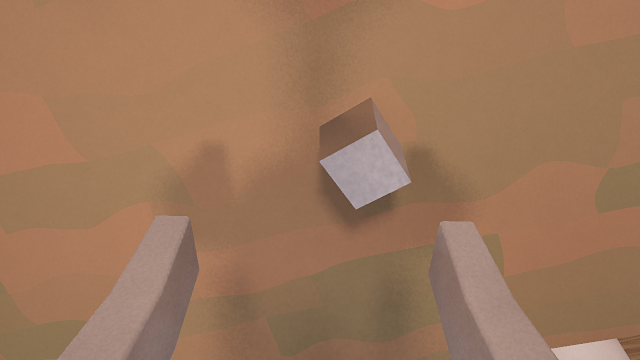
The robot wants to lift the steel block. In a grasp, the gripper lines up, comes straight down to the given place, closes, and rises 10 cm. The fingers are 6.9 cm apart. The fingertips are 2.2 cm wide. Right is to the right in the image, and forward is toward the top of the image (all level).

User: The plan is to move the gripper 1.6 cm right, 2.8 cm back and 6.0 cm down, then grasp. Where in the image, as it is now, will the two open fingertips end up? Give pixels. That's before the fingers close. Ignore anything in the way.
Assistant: [273, 198] and [432, 201]

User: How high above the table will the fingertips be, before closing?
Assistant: 1.1 cm

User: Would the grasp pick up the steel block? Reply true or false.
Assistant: false

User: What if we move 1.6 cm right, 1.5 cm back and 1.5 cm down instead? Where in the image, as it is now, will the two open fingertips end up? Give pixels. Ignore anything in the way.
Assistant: [261, 248] and [466, 252]

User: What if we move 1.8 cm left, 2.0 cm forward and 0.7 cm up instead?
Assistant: [105, 207] and [380, 212]
